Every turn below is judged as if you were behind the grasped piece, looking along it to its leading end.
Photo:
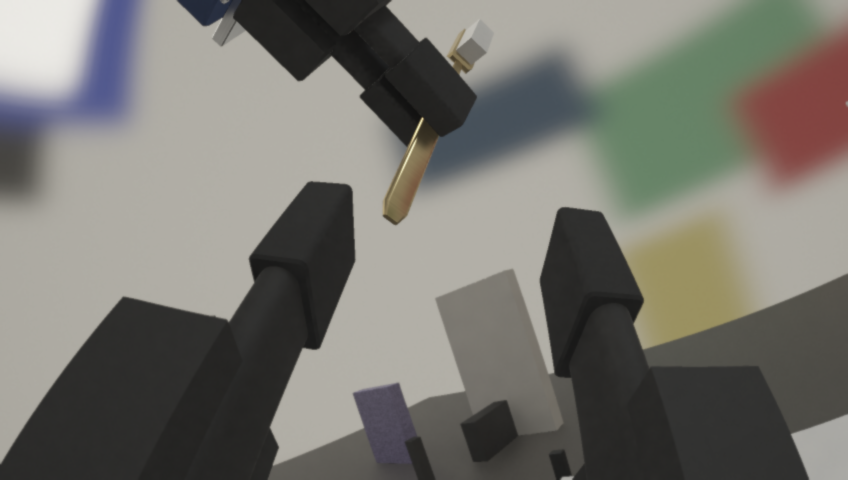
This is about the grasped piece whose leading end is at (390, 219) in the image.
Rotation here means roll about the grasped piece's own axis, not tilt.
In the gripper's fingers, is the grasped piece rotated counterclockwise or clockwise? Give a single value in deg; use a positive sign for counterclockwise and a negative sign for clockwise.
-5
